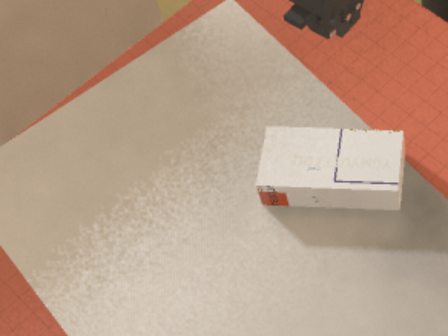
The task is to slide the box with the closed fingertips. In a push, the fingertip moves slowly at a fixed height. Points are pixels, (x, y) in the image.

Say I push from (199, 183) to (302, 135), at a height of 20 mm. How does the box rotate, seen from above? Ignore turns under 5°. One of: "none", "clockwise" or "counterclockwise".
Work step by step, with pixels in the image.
In the image, it goes mostly right.
The center of mass is at (332, 167). Projected to the push's height, it's at (331, 161).
The push's line passes above the center of mass.
Pushing right, above the center of mass, turns it clockwise.
Answer: clockwise
